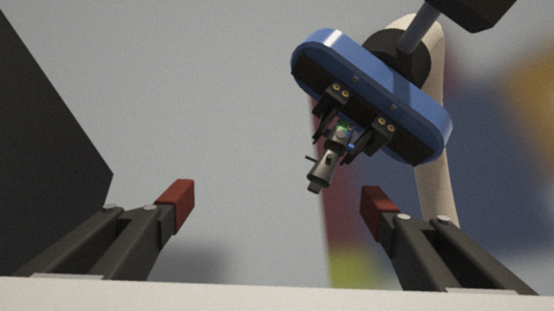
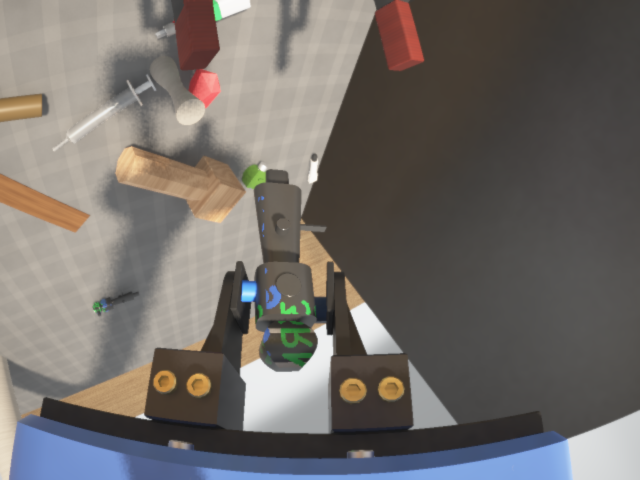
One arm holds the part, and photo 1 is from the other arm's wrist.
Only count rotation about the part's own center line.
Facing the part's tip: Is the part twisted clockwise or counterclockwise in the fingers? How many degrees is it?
Counterclockwise, 15°

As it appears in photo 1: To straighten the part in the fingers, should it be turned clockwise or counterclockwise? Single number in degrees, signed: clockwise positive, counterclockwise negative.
15

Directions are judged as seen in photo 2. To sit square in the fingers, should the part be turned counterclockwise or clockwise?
Counterclockwise
